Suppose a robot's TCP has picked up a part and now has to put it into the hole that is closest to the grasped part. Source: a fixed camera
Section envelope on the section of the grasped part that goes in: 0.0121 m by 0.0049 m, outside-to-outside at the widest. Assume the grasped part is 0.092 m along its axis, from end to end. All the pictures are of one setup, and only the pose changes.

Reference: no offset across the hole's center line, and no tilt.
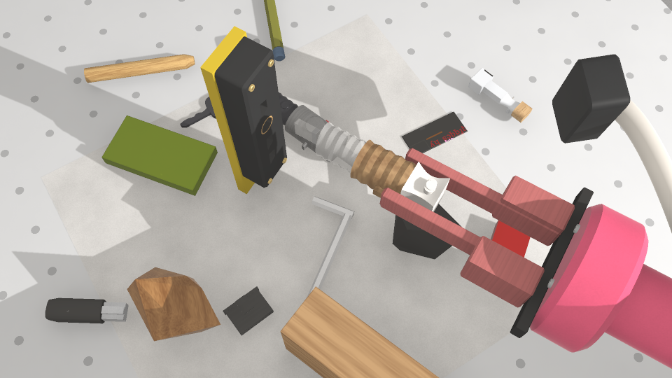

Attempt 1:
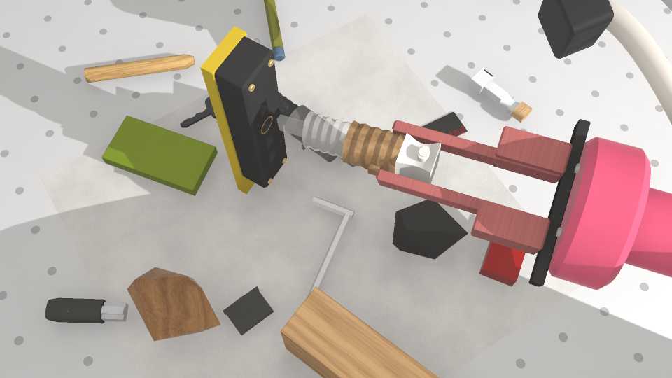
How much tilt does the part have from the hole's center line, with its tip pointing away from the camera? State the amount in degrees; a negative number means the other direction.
0

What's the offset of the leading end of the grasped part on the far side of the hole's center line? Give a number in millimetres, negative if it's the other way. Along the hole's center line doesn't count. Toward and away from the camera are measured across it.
-5.2
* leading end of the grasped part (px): [279, 121]
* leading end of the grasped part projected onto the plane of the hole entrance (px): [258, 110]
